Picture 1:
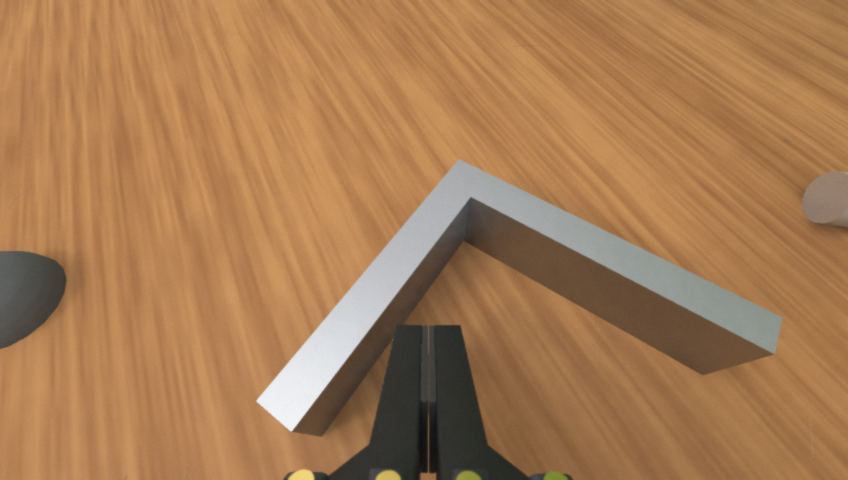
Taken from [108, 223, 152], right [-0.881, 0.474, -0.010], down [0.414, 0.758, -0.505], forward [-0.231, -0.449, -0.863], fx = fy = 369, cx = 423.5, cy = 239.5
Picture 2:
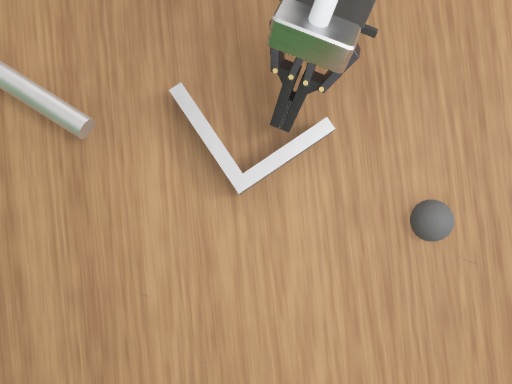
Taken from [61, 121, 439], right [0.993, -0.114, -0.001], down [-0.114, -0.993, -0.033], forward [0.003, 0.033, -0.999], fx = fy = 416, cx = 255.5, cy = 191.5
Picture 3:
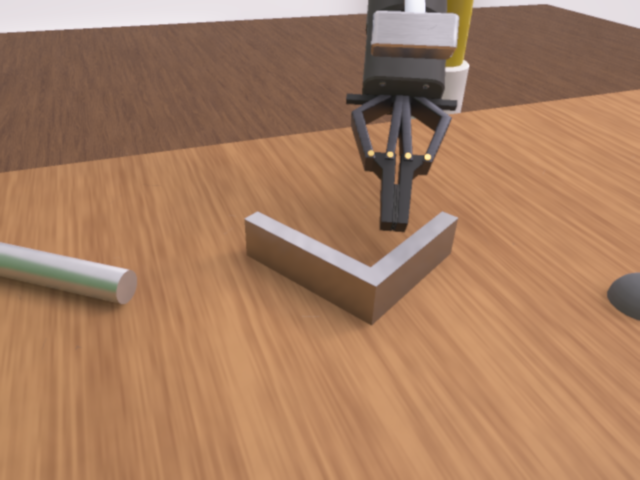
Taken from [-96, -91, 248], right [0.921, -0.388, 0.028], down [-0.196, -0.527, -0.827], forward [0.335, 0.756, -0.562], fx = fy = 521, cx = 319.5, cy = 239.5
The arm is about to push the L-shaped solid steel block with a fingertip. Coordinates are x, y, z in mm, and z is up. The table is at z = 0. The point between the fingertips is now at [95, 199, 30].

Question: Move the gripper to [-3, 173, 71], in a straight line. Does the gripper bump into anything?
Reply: No

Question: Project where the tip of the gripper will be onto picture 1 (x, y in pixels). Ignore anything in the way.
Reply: [658, 103]
